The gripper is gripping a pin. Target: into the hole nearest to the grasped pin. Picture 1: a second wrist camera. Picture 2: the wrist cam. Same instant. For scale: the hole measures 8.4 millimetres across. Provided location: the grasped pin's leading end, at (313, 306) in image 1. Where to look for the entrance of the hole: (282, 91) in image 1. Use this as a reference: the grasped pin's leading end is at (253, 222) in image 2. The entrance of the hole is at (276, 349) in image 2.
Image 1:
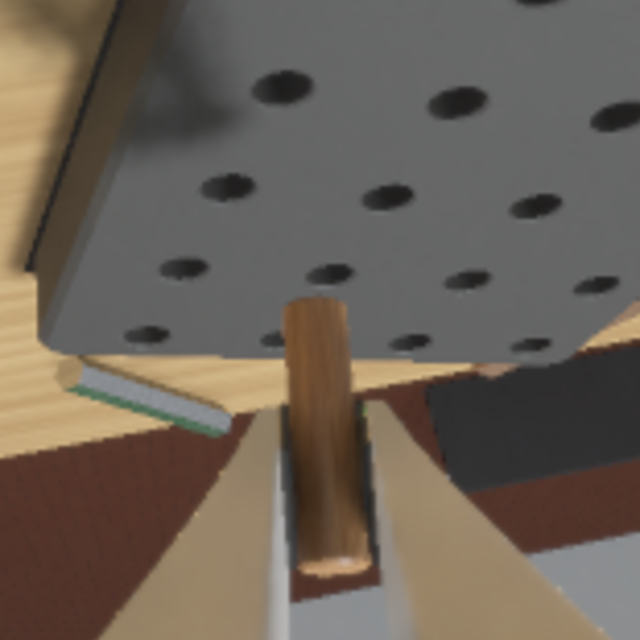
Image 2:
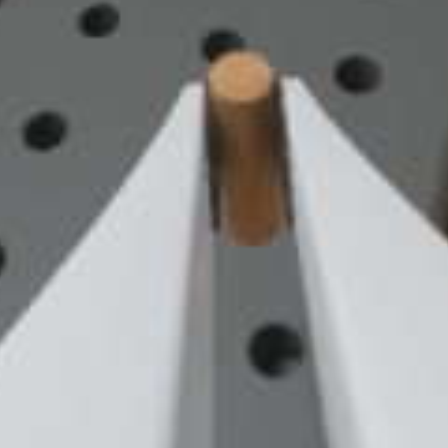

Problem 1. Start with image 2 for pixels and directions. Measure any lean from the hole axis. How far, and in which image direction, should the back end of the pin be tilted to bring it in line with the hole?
5° to the left
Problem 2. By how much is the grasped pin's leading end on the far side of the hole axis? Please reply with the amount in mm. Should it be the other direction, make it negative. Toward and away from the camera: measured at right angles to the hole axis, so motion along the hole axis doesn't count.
5
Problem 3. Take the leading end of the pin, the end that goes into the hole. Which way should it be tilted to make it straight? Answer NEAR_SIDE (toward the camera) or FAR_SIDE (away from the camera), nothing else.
FAR_SIDE
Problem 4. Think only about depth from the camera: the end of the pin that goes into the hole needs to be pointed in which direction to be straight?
Away from the camera
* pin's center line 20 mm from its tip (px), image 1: (326, 465)
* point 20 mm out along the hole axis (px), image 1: (302, 219)
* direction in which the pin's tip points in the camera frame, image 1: [-0.04, -0.87, 0.48]
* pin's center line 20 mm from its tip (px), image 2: (246, 133)
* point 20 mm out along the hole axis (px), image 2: (262, 288)
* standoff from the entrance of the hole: 30 mm
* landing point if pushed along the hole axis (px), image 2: (273, 318)
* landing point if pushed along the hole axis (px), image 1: (283, 110)
